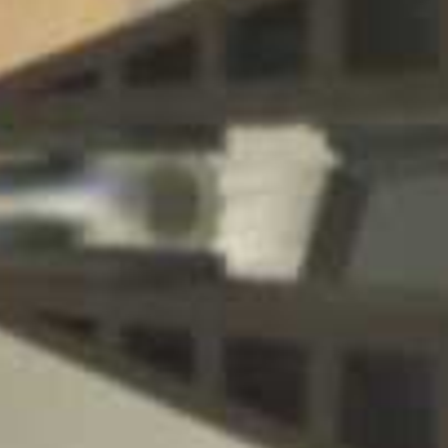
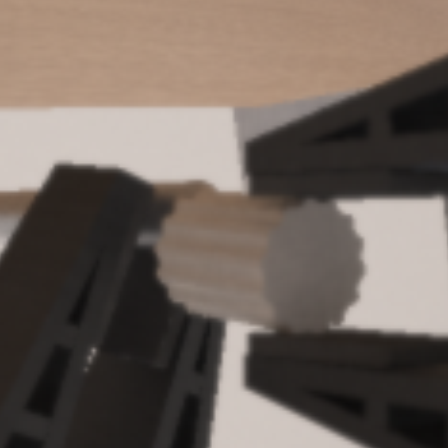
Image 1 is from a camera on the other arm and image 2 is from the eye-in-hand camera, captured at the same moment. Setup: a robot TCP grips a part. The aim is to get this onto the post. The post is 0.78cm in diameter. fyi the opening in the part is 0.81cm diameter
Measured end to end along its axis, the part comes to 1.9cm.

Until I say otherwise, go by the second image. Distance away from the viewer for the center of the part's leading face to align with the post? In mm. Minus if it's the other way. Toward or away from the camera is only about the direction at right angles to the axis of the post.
0.8
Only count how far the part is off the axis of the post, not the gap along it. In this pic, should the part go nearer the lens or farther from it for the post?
Farther
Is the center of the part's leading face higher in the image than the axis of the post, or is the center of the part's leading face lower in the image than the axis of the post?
Lower
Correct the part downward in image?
No
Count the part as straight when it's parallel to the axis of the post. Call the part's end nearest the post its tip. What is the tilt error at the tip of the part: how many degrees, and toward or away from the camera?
4° away from the camera
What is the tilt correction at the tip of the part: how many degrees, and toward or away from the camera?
4° toward the camera
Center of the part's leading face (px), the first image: (168, 200)
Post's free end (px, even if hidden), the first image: (127, 193)
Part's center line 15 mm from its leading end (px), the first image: (264, 188)
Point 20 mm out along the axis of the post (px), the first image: (241, 185)
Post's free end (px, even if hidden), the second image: (208, 214)
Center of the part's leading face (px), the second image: (207, 251)
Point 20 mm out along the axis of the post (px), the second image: (331, 211)
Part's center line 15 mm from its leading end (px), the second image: (290, 264)
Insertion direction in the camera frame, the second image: [-0.53, -0.01, 0.85]
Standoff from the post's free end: 0.8 mm
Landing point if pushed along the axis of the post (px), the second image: (202, 251)
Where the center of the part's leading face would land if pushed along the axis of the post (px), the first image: (163, 201)
